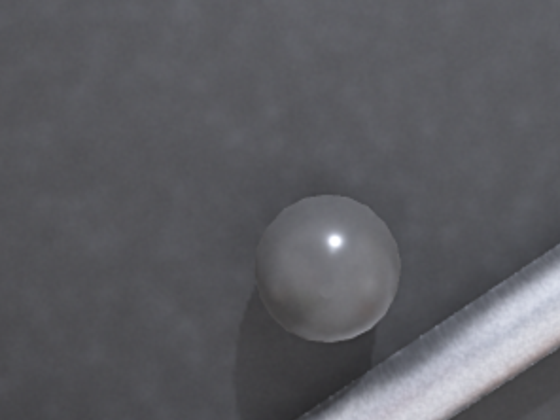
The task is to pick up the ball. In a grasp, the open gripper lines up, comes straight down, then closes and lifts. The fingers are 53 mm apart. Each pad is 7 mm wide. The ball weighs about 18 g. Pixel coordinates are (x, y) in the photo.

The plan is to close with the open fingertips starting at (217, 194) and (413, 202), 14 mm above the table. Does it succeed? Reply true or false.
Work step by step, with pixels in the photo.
Way in: clear.
The fingers overlap it by 19 mm from their tips.
They only catch its edge, so the first finger pushes it aside.
Answer: false
